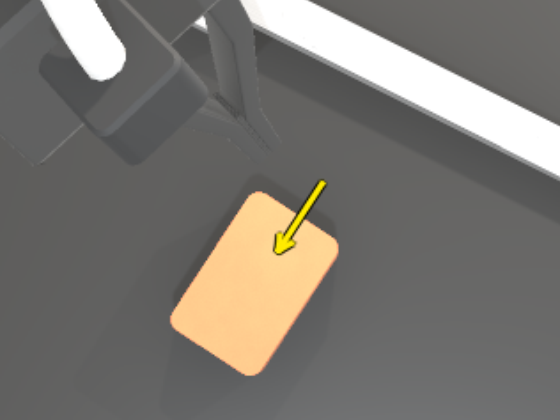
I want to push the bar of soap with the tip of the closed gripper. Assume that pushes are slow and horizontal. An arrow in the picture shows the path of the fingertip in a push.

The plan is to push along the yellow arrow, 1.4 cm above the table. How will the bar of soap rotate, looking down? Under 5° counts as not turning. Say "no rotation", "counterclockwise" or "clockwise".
no rotation

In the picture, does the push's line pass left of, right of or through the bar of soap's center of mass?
Through it

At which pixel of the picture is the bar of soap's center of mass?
(256, 284)

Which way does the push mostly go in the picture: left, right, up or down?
down

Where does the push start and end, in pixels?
From (322, 183) to (278, 250)
